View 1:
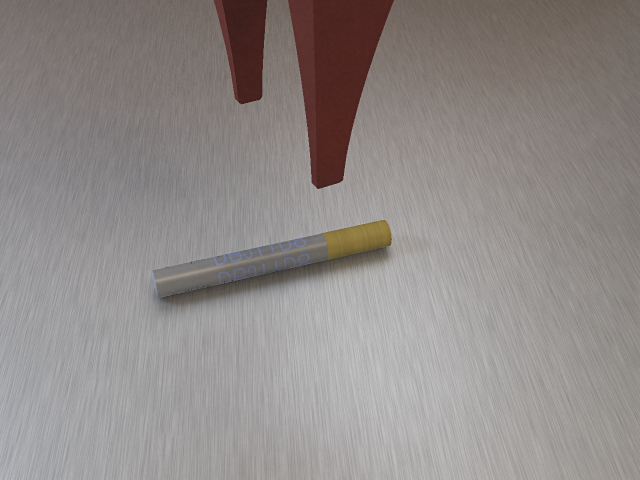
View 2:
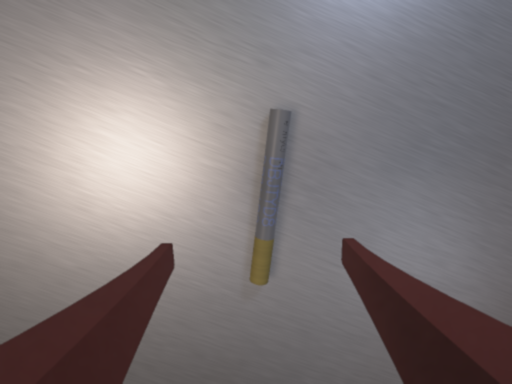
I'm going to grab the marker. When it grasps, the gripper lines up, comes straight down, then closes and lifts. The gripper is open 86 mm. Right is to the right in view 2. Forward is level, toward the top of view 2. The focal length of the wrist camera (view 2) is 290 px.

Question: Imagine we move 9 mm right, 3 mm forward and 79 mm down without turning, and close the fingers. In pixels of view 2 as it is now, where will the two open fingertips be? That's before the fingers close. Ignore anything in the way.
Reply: (213, 206) and (324, 202)

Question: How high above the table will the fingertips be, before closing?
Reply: 14 mm

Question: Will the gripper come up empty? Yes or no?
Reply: Yes
